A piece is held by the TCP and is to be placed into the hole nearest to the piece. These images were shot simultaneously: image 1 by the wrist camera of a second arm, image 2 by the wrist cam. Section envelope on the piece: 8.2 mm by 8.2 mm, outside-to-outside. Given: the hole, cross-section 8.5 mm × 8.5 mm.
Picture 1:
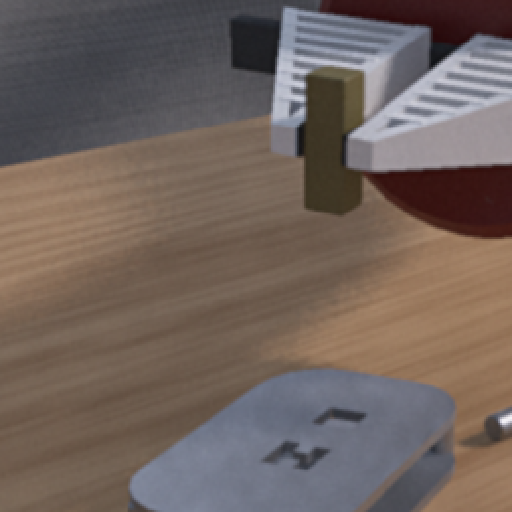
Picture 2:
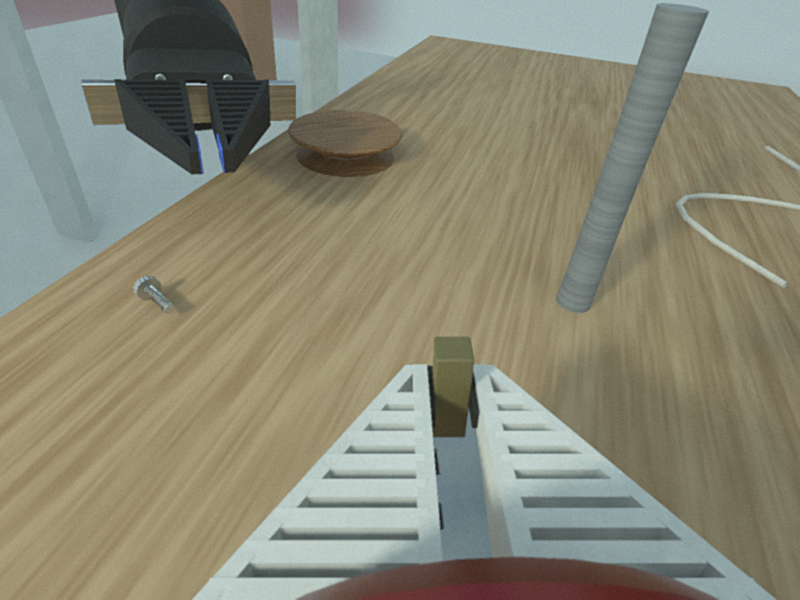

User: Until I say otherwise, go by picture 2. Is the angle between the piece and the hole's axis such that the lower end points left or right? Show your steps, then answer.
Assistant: Lower end at (447, 424)
20 mm back along its center line: (452, 366)
If it were straight, that would be at (458, 369)
The difference has a component of 7.1 px left
At about 4.49 px/mm, that's 7.1 / 4.49 = 1.6 mm
Its upper end leans asin(1.6 / 20) = 5° that way, so its lower end points right
Final answer: right
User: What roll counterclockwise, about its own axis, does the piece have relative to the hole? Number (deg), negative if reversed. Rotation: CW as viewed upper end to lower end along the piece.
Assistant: -3
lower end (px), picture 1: (333, 206)
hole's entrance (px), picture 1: (340, 418)
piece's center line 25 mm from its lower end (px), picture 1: (335, 74)
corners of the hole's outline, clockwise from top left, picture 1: (311, 423), (330, 407), (368, 414), (350, 430)
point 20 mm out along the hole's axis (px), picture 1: (338, 323)
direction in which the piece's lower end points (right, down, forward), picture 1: [-0.02, 0.90, 0.44]
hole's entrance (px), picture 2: (429, 516)
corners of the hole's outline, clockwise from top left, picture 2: (414, 502), (441, 502), (444, 529), (416, 530)
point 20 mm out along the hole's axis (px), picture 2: (436, 479)
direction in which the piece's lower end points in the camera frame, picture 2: [0.00, 0.81, 0.58]
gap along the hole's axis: 43.4 mm
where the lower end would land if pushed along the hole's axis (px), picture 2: (429, 513)
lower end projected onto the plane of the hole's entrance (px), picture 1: (338, 420)
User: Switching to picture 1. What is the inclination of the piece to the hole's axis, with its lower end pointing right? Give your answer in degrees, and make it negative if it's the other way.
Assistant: -2
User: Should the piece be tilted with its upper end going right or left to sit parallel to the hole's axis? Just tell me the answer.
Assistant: left
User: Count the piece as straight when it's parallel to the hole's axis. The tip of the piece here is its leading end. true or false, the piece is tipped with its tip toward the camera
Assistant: false
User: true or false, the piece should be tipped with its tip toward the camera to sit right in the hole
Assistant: true
